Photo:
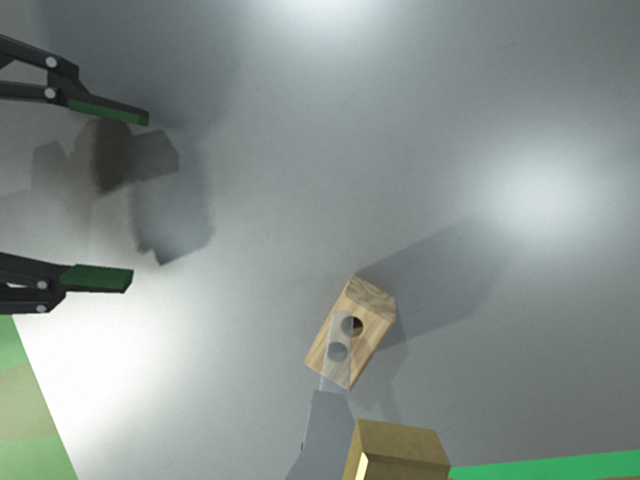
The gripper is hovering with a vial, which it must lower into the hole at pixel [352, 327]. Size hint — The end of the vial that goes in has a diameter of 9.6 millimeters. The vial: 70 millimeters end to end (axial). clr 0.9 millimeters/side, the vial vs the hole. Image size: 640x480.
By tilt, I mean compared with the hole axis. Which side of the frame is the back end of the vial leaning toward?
Right
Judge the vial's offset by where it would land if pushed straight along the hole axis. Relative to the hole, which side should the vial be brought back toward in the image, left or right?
Right
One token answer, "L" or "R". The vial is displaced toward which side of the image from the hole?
L
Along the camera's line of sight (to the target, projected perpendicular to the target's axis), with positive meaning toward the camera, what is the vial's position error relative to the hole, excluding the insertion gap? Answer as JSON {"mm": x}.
{"mm": 12.2}
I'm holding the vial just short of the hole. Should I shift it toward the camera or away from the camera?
I should shift it away from the camera.
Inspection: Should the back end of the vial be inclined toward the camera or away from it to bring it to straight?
The back end should be inclined 8° toward the camera.
